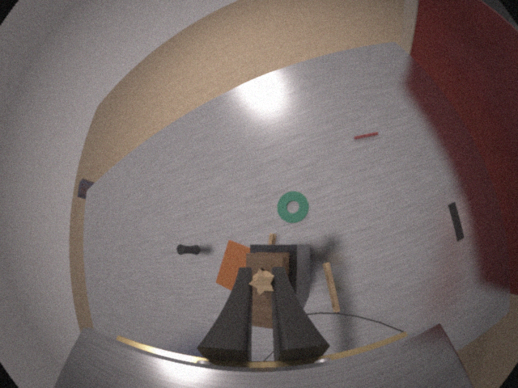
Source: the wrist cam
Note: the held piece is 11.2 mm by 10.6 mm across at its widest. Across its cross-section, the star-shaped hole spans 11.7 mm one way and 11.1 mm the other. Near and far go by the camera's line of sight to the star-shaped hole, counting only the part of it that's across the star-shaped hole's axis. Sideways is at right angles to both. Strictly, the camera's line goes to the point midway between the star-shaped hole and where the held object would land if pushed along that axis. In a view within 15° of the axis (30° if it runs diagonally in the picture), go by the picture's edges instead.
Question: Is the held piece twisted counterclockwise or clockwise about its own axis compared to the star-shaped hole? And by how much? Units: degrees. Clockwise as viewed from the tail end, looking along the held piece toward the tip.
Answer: counterclockwise, 2 degrees

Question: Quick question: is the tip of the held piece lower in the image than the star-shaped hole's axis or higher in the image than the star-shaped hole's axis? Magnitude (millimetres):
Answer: 0 mm

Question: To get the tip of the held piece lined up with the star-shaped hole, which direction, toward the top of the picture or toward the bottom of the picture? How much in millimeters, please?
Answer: 0 mm

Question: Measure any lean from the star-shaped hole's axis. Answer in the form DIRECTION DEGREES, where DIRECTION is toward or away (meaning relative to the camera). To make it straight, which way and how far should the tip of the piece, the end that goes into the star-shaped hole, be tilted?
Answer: toward 21

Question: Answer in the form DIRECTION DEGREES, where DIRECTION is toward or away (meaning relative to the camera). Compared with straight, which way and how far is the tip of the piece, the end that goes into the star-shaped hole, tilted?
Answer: away 21

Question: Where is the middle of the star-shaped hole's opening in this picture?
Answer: (263, 273)

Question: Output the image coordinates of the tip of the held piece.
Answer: (261, 274)

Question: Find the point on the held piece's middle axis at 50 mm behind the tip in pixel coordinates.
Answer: (261, 279)

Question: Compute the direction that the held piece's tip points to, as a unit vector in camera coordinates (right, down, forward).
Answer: [0.00, 0.36, 0.93]

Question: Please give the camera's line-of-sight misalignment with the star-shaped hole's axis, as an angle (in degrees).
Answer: 21 degrees

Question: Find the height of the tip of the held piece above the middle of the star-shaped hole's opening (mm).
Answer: 5 mm

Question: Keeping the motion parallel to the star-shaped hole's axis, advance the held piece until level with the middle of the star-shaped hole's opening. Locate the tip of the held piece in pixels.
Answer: (263, 273)

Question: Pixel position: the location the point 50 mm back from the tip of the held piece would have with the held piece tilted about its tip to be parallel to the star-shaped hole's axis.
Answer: (231, 285)

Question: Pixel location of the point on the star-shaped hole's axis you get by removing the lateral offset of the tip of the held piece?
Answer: (261, 274)
